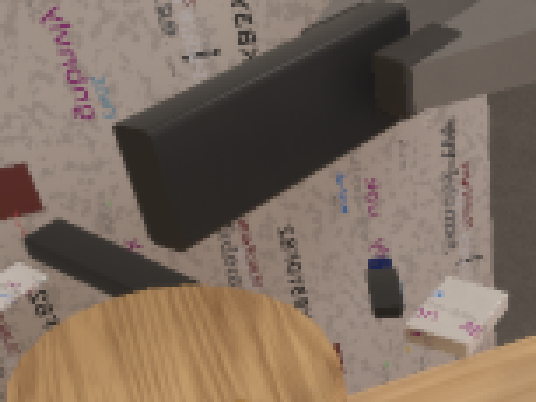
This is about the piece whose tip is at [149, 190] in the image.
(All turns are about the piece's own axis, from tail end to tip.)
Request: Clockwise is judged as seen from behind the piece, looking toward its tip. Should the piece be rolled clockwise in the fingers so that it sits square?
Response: no
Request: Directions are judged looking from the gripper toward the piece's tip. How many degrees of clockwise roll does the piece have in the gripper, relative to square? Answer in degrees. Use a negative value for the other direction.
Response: 5
